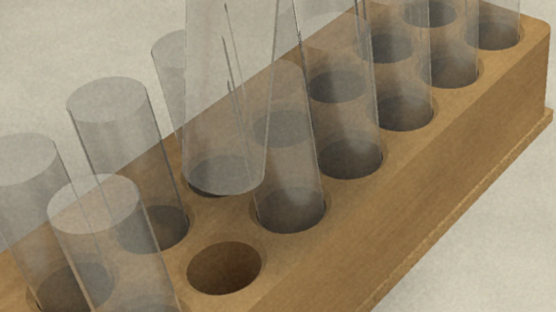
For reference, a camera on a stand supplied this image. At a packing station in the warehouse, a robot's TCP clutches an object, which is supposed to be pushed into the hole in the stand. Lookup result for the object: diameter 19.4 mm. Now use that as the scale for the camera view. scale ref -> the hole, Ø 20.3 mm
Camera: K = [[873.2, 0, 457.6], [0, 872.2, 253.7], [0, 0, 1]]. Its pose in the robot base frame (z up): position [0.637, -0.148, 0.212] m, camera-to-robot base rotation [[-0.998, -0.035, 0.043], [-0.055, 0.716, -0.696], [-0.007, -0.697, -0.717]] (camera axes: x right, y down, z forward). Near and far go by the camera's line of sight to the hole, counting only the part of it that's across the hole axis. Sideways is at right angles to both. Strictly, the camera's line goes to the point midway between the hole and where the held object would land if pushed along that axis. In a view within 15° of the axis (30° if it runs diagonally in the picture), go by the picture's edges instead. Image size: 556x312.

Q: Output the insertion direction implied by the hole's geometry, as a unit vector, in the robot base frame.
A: [0.00, 0.00, -1.00]

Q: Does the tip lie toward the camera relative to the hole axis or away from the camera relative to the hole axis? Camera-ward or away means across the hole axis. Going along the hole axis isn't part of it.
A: Toward

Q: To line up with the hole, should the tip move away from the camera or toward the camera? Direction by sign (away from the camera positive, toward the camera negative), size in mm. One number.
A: +3.1

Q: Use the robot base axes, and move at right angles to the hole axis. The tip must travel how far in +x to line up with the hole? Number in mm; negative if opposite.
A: +6.7

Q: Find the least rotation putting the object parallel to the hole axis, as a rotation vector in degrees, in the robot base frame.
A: [-9, 12, 0]

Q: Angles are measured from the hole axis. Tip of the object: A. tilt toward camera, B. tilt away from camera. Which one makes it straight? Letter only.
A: B

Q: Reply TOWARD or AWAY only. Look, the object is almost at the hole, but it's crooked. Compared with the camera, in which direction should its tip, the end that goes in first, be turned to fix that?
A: AWAY

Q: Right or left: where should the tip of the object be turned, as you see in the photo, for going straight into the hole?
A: right

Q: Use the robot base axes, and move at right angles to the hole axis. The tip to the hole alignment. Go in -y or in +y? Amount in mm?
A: -y, 0.4 mm

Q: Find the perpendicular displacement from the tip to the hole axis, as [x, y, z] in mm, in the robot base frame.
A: [6.7, -0.4, 0.0]
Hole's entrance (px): (222, 262)
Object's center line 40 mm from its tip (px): (231, 21)
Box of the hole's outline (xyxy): [185, 236, 260, 290]
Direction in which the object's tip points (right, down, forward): [-0.20, 0.78, 0.60]
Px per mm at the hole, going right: 3.8
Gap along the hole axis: 32.1 mm
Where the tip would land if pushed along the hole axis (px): (247, 264)
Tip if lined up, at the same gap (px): (196, 172)
